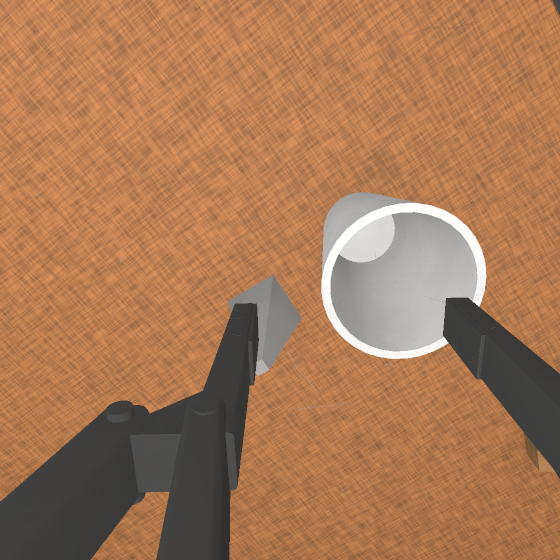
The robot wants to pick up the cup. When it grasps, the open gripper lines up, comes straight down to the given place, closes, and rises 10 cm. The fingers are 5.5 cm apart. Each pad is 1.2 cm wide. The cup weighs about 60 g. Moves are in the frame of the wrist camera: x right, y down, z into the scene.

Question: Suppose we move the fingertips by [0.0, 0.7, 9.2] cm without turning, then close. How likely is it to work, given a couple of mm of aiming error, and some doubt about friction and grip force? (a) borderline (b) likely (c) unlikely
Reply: c
